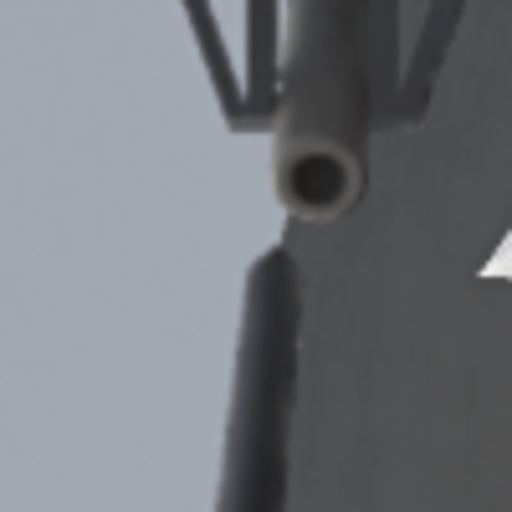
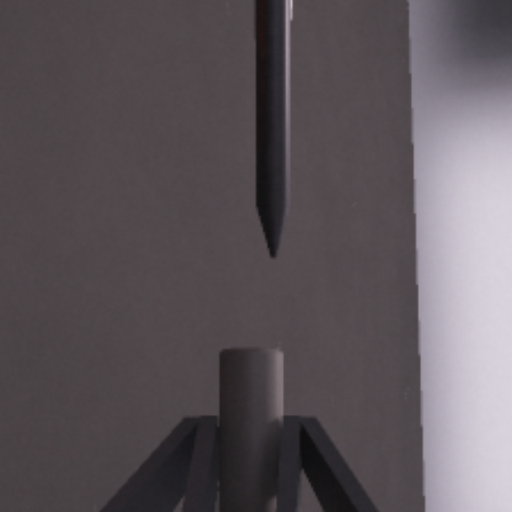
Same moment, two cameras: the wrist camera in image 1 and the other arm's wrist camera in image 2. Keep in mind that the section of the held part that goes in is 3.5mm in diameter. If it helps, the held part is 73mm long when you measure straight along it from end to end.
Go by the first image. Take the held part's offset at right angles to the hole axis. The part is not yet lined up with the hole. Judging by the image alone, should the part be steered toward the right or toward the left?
Toward the right

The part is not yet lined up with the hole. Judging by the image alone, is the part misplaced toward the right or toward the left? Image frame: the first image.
Toward the left

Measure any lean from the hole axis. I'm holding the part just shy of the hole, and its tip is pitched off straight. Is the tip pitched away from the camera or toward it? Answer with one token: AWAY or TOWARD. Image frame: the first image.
AWAY
